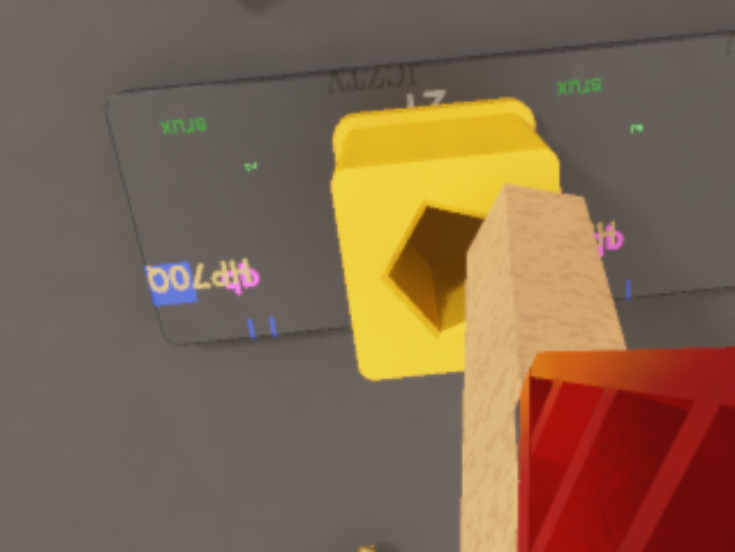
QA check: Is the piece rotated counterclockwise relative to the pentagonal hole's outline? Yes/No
Yes
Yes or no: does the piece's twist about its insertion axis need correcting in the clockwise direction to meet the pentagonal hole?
Yes
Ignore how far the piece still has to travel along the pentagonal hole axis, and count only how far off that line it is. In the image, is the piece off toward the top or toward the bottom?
Top
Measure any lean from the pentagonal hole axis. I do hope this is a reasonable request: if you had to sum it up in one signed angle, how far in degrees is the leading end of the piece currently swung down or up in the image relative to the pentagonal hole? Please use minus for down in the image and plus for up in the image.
+6°
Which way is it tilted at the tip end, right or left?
right
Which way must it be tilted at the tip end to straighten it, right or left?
left
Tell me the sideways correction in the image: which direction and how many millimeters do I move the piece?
Left, 12.6 mm
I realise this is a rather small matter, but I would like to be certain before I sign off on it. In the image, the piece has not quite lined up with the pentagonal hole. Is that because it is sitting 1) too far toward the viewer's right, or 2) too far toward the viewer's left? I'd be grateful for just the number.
1
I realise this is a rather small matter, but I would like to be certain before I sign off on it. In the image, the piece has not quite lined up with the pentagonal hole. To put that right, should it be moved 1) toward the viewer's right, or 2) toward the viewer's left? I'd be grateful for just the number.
2
